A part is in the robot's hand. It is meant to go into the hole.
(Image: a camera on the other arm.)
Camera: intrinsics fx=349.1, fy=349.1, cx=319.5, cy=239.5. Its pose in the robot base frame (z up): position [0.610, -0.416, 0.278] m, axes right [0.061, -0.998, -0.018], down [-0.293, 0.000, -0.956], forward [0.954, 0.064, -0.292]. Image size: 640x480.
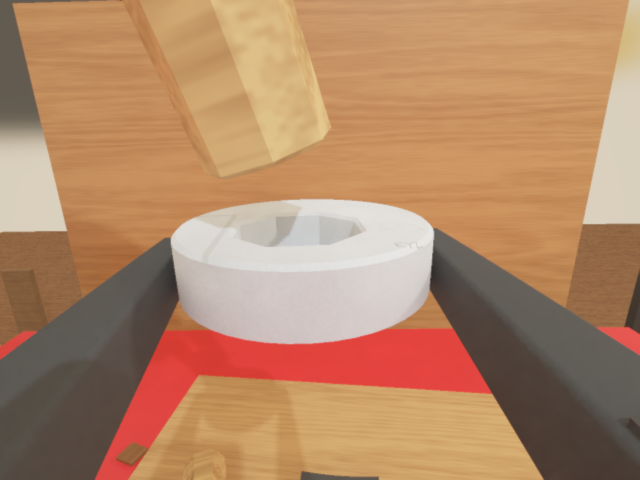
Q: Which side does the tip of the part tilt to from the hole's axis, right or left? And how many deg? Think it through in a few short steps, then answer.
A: Tip at (270, 154)
30 mm back along its center line: (220, 25)
If it were straight, that would be at (262, 22)
The difference has a component of 41.0 px left
At about 4.46 px/mm, that's 41.0 / 4.46 = 9.2 mm
Its top leans asin(9.2 / 30) = 18° that way, so its tip points right
=> 18° right

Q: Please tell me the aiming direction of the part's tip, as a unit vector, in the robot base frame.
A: [0.17, -0.28, -0.94]

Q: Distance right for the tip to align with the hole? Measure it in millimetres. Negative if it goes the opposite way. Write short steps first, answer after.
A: Tip at (270, 154), hole at (297, 226)
Gap along the axis ≈ 19.4 mm
Pushed straight in, it lands at (274, 227)
Its miss has a component of 23.2 px left
Scale that way ≈ 3.64 px/mm
Offset = 23.2 / 3.64 = 6.4 mm
=> 6.4

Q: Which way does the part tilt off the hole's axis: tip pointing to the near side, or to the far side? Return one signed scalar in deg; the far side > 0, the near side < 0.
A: 8

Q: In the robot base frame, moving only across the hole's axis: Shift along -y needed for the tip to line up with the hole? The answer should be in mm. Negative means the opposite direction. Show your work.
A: Move right ≈ 6.4 mm, along [0.16, -0.99, 0.00]
Move to the far side ≈ 0.0 mm, along [0.99, 0.16, 0.00]
y: 6.4 × -0.99 + 0.0 × 0.16 = -6.3 mm
=> 6.3

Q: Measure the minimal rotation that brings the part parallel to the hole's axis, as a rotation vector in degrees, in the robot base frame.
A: [16, 10, 0]

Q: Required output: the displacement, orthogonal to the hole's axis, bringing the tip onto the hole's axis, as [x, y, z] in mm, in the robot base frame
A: [1.1, -6.3, 0.0]

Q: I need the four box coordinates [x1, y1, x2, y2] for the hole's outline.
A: [232, 212, 361, 245]

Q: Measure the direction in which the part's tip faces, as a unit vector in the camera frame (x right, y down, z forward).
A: [0.31, 0.85, 0.42]

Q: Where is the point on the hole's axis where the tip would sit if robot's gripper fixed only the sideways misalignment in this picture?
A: (295, 154)
